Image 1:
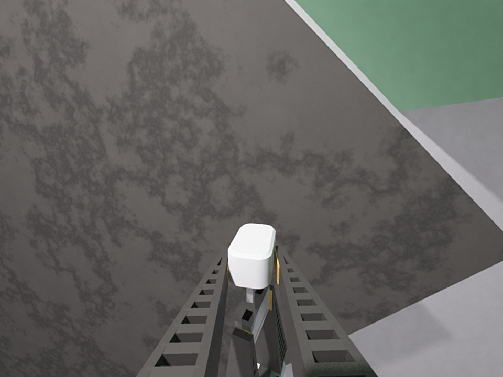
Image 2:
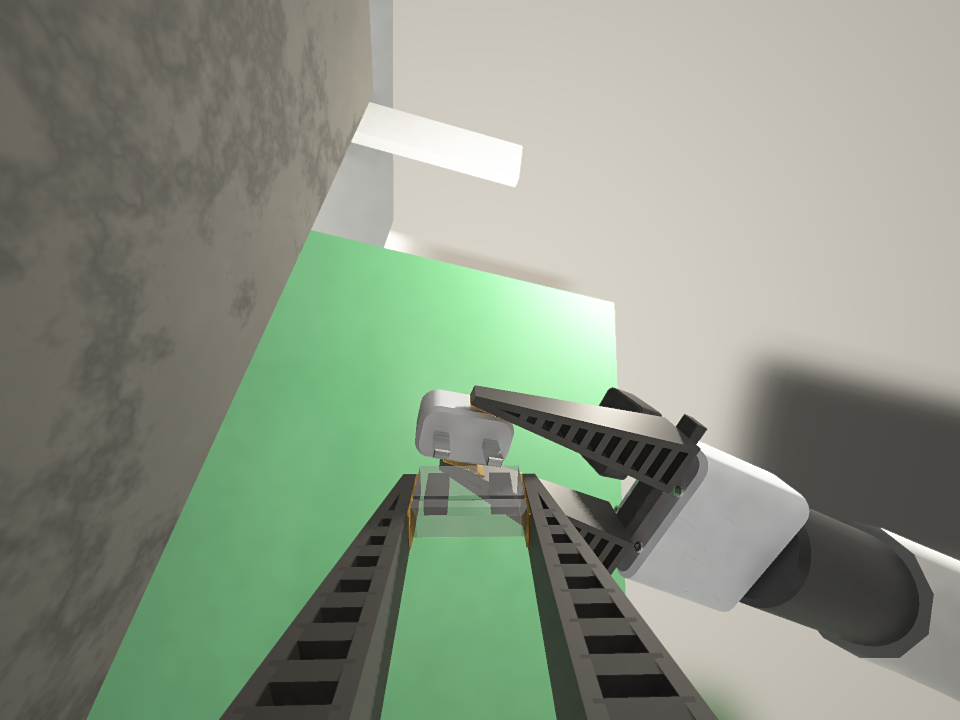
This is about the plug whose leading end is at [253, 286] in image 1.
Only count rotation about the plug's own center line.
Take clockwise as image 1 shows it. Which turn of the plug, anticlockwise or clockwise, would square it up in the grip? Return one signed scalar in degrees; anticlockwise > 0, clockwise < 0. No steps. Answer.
11
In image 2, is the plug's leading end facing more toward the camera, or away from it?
Toward
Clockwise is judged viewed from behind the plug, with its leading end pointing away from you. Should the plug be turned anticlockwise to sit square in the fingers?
Yes
